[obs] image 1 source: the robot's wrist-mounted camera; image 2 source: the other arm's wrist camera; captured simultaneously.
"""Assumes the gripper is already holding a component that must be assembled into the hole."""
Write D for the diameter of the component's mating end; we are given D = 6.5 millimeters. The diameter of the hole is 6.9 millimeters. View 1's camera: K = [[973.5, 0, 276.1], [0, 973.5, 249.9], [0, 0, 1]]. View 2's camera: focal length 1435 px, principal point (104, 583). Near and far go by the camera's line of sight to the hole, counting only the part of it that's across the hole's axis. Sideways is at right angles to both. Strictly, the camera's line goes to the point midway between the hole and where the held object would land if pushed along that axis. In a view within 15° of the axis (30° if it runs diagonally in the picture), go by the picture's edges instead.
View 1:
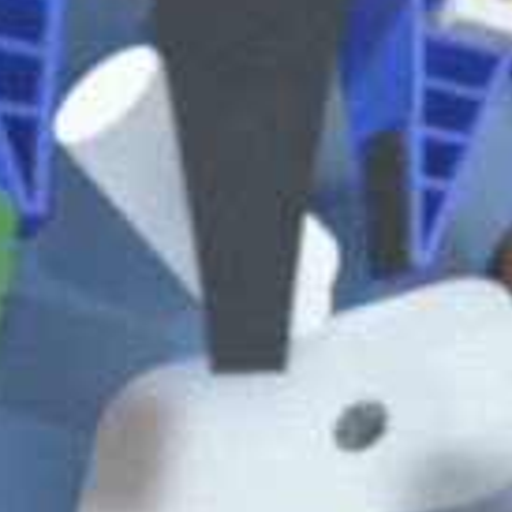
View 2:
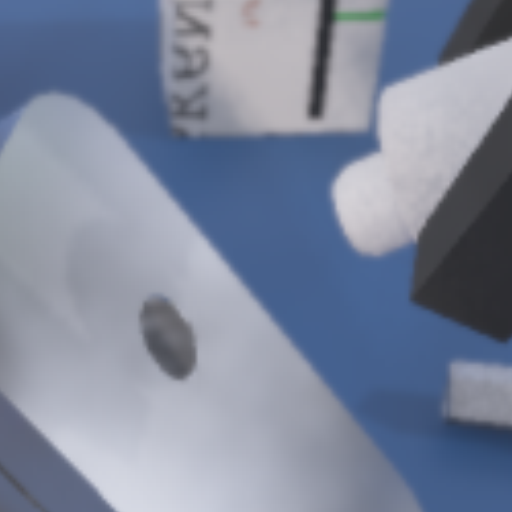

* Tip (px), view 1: (305, 314)
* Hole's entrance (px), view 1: (359, 425)
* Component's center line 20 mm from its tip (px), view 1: (189, 187)
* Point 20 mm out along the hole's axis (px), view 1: (281, 314)
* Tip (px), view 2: (353, 215)
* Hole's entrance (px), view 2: (170, 337)
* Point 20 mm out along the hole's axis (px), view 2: (383, 229)
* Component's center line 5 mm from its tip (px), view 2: (418, 187)
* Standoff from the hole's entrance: 19 mm
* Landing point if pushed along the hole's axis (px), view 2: (153, 320)
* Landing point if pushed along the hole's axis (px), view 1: (376, 419)

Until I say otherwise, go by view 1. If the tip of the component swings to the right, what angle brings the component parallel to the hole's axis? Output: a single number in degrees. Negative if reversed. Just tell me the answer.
-7

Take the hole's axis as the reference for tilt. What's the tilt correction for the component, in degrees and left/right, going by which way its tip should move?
7° left

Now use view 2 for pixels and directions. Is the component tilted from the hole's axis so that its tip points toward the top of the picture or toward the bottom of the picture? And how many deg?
5° up
